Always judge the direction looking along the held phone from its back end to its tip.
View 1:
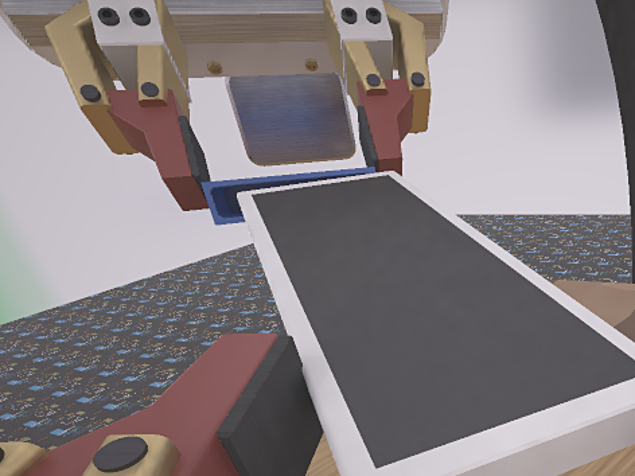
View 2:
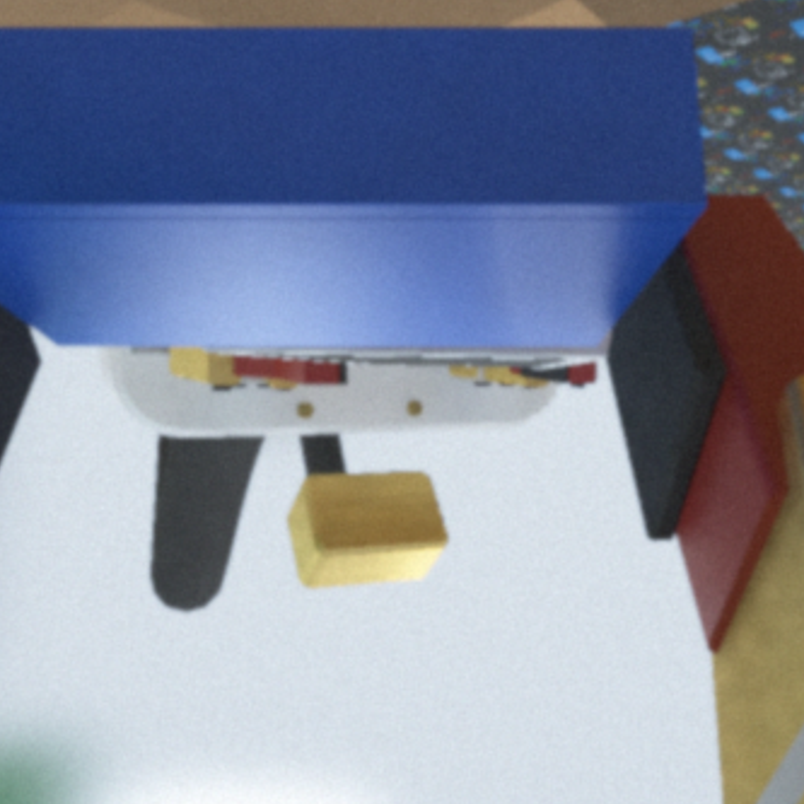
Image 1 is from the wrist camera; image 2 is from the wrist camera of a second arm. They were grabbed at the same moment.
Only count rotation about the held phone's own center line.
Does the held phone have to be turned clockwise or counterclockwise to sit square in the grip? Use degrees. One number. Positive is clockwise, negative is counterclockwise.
1

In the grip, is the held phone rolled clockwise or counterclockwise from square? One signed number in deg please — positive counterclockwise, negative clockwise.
1
